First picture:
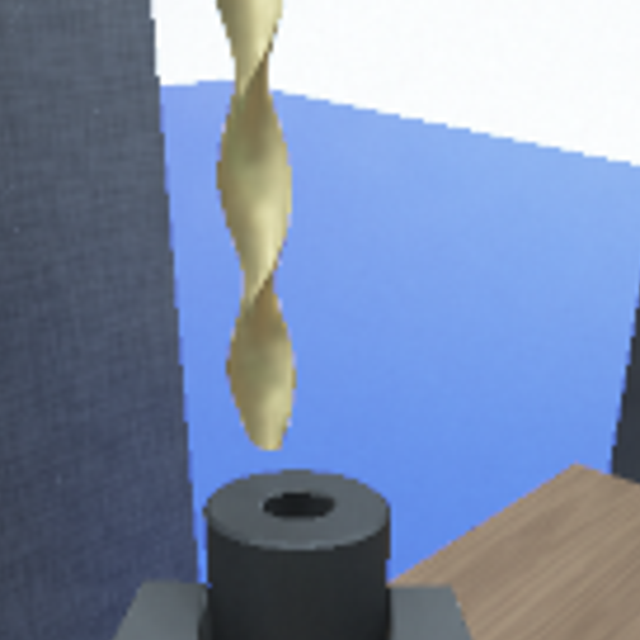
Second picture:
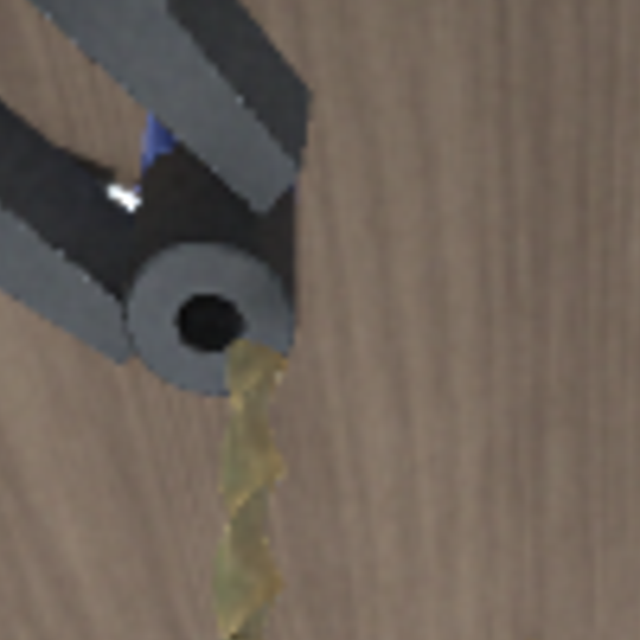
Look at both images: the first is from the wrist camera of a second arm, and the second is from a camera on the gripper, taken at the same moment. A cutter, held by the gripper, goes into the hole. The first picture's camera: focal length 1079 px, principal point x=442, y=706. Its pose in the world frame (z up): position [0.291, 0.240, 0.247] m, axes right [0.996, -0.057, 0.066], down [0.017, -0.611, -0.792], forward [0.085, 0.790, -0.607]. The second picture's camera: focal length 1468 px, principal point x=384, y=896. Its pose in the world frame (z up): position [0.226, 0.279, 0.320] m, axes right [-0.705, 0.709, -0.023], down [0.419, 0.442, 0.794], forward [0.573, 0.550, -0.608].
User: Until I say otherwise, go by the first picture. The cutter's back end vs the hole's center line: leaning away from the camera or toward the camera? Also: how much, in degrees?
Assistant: 0°
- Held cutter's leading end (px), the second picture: x=257, y=355
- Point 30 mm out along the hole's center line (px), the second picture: x=192, y=574
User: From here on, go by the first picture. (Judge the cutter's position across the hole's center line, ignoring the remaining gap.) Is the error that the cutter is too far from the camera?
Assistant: Yes
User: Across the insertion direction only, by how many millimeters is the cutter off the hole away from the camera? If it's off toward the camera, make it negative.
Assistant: +3 mm
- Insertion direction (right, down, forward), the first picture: [-0.05, 0.83, 0.56]
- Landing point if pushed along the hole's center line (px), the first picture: x=265, y=487
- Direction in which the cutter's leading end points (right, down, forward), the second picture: [-0.03, -0.82, 0.57]
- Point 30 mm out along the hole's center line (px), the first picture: x=287, y=44
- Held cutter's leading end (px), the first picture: x=263, y=439
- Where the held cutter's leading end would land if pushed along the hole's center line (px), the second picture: x=258, y=327
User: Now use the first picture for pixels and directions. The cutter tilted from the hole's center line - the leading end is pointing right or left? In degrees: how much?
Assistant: 0°
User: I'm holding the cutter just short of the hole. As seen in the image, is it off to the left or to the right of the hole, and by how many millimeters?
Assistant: To the left, 2 mm
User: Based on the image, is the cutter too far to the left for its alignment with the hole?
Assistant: Yes
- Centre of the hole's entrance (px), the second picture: x=209, y=325
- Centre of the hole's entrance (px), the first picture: x=297, y=503
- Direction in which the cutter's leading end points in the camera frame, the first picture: [-0.06, 0.83, 0.55]
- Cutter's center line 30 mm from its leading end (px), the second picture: x=247, y=615
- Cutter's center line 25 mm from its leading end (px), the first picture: x=250, y=60
